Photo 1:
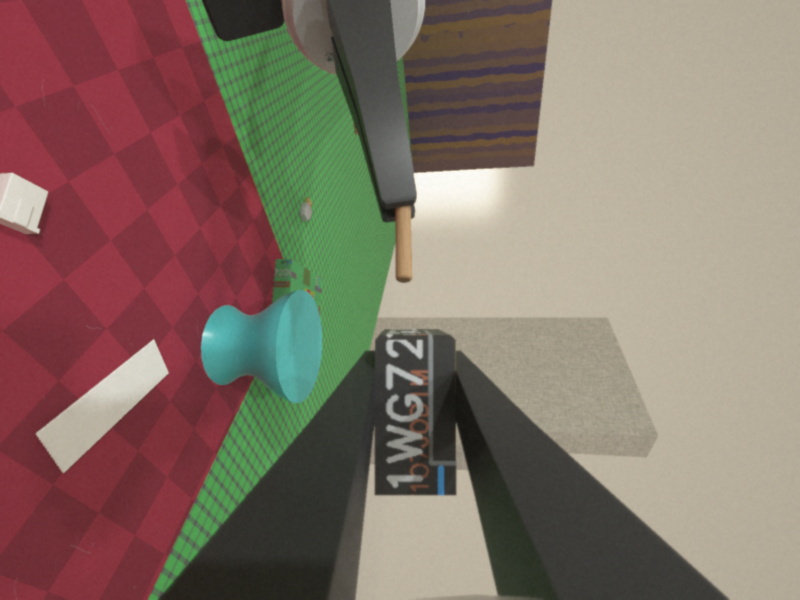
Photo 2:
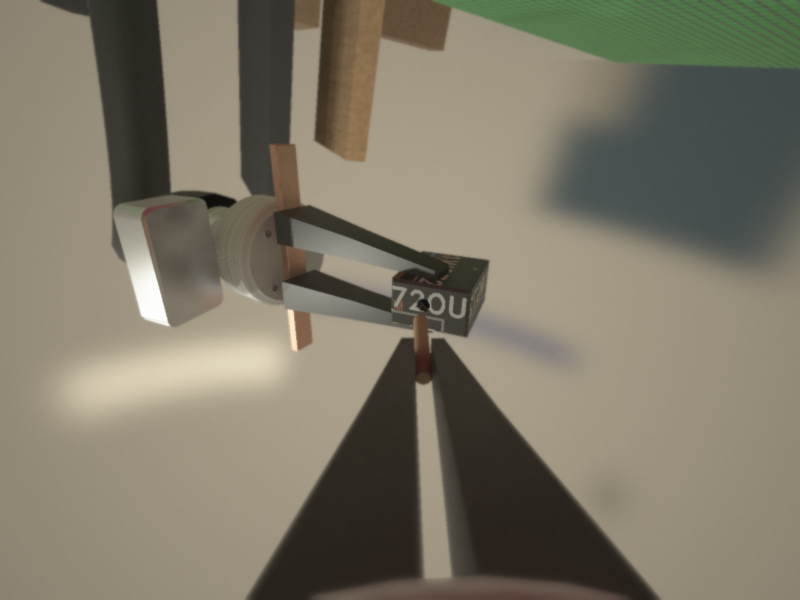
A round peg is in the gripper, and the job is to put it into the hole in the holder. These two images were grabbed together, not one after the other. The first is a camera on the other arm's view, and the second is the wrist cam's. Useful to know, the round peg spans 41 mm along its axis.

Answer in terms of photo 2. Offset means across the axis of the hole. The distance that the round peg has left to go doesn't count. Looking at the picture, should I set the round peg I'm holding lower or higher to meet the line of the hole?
lower
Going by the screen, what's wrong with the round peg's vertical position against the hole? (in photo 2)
It's high
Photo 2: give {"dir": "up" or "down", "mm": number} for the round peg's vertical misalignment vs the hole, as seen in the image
{"dir": "up", "mm": 1.7}
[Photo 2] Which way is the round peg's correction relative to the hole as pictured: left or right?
Left
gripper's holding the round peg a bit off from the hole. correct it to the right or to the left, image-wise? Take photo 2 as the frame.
to the left
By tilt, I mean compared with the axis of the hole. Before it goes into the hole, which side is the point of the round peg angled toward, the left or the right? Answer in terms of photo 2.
It's angled toward the left.
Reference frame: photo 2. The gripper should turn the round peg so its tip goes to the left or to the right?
So the tip goes to the right.
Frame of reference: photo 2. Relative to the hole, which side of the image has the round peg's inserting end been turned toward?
Left
